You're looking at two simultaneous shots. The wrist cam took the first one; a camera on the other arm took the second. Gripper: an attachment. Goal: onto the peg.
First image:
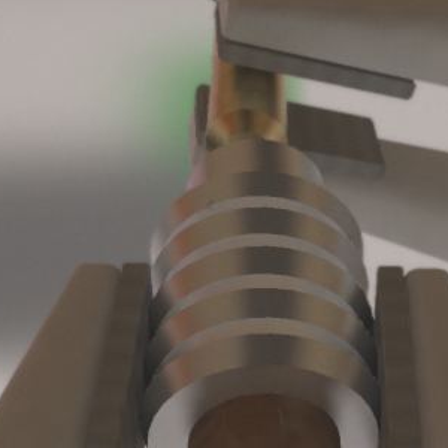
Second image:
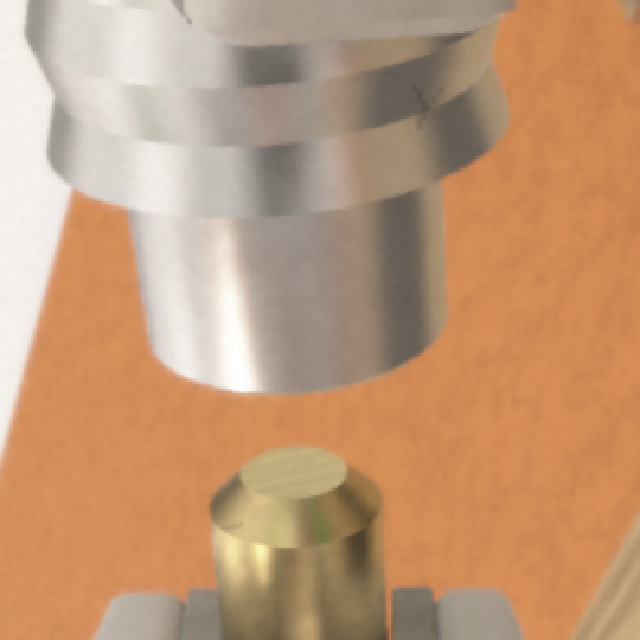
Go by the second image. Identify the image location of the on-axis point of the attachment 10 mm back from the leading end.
x=274, y=88
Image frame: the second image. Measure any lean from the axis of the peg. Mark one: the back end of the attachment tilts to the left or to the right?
left
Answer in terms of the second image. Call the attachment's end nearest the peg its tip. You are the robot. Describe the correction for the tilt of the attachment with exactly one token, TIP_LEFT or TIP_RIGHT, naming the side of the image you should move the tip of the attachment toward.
TIP_LEFT
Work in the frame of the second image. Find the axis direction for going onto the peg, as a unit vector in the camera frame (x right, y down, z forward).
[0.02, 0.81, 0.58]
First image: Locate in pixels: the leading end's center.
x=256, y=194
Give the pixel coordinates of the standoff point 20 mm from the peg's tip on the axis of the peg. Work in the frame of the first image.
x=242, y=288
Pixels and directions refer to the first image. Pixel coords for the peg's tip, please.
x=246, y=153
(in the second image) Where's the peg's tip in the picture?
x=294, y=472
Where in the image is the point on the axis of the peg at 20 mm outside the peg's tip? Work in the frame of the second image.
x=261, y=8
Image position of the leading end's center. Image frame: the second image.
x=299, y=326
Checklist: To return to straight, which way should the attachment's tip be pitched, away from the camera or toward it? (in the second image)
The tip should be pitched 2° toward the camera.
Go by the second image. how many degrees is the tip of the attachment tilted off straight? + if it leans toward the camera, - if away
-2°
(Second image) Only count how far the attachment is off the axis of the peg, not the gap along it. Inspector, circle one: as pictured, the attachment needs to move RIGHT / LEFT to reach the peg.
Left
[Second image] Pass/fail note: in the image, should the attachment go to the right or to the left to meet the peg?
To the left
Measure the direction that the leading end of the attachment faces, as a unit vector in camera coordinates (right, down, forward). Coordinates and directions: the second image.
[0.06, 0.79, 0.61]
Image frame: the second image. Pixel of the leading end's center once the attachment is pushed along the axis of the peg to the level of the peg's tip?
x=309, y=481
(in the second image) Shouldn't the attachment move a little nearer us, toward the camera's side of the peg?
No
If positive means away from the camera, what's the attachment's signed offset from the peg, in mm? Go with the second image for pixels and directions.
-0.9 mm
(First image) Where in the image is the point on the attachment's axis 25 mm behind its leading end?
x=263, y=401
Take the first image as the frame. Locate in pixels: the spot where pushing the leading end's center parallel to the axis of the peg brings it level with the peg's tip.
x=257, y=149
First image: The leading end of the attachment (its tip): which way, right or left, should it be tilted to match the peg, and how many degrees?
Right, 2°
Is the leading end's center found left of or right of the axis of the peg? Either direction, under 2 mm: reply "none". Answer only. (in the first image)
none
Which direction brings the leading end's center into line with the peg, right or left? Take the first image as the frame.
Left
